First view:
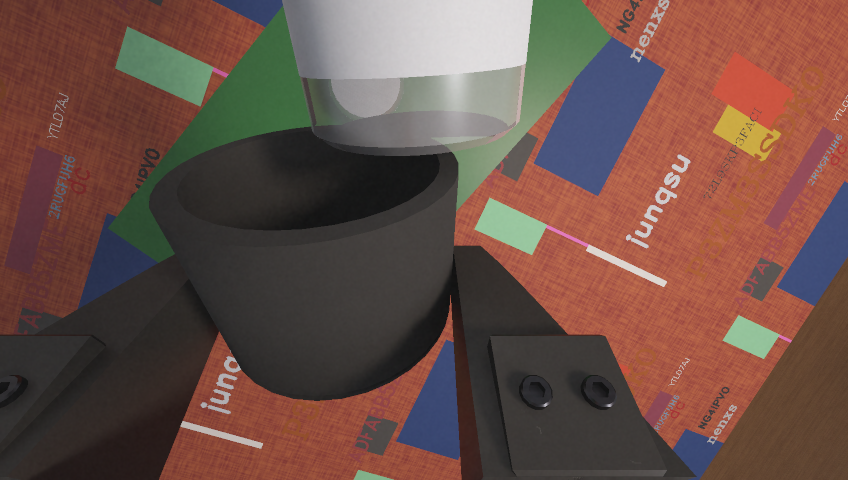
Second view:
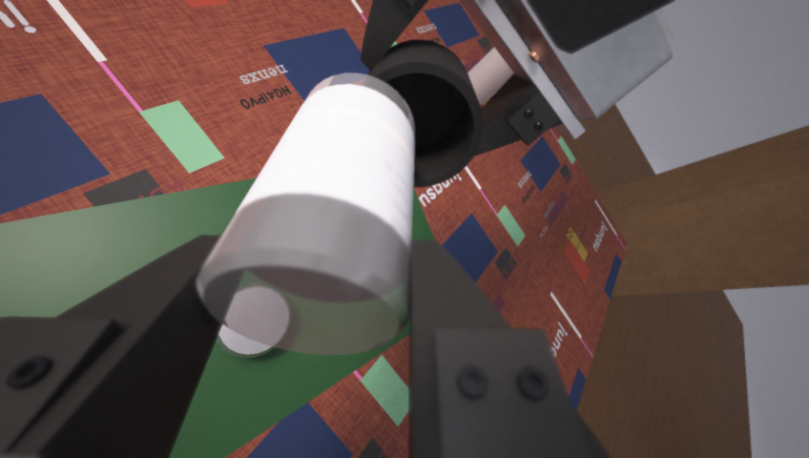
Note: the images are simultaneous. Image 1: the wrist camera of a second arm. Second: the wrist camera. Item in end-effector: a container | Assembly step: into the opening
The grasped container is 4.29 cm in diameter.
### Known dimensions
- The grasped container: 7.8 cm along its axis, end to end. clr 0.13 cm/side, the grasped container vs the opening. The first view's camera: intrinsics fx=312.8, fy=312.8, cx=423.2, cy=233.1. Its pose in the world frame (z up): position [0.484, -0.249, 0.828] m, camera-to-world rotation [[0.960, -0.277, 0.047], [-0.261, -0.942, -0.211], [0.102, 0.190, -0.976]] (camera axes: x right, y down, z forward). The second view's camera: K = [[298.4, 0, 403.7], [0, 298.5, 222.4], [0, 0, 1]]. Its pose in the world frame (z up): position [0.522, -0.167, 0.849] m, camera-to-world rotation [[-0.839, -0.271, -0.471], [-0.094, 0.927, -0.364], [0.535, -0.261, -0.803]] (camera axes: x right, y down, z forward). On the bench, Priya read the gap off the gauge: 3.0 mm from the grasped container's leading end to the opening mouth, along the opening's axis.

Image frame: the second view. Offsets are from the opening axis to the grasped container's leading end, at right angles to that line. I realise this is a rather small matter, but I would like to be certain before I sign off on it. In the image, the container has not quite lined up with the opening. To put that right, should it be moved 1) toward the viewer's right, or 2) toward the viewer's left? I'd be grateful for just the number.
1
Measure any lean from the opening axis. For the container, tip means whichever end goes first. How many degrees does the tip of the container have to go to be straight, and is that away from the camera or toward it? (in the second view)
4.0°, away from the camera
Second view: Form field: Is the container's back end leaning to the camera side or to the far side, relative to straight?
The back end leans 4.0° to the far side.
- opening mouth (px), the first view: [319, 163]
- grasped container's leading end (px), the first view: [416, 127]
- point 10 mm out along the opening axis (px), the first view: [308, 107]
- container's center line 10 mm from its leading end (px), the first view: [413, 76]
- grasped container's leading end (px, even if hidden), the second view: [359, 128]
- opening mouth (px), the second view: [416, 133]
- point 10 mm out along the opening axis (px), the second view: [416, 145]
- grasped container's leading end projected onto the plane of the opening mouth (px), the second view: [361, 125]
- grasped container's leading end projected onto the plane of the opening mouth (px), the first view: [416, 141]
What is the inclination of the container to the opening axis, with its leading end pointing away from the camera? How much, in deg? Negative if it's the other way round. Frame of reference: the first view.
-3.5
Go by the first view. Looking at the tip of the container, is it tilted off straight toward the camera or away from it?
Toward
